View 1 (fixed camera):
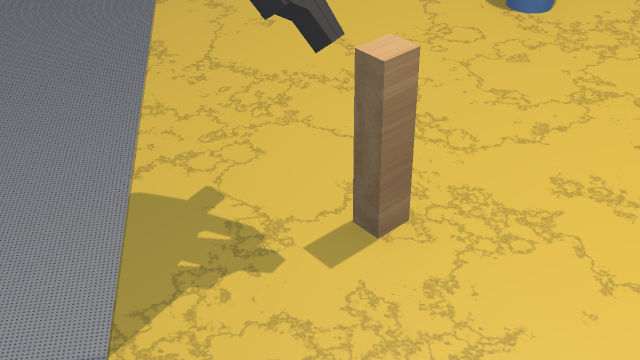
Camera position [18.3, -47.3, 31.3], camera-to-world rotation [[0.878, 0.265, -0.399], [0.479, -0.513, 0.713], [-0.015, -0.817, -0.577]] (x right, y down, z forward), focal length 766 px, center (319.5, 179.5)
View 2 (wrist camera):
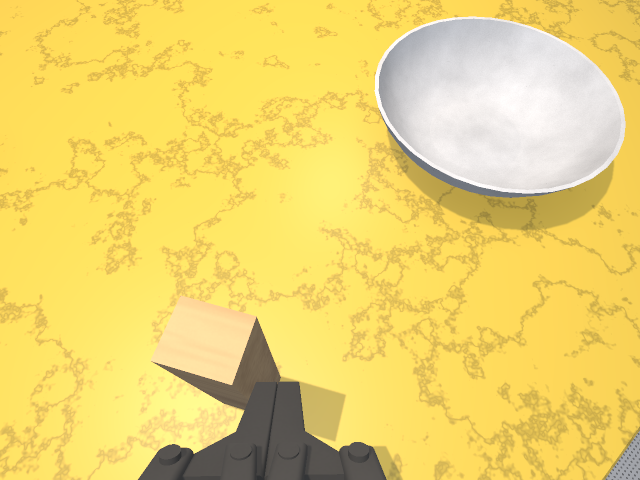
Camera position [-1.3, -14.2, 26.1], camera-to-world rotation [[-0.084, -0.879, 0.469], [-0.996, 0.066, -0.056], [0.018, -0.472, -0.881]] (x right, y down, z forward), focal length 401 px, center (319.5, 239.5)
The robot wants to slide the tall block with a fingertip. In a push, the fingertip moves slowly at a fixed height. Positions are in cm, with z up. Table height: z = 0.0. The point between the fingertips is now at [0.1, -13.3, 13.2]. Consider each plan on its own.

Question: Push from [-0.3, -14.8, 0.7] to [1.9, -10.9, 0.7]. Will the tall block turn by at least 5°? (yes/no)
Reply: yes

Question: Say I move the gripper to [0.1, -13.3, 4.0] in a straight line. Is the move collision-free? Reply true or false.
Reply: true

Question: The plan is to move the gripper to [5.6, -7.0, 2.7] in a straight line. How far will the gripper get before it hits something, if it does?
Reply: About 1.5 cm
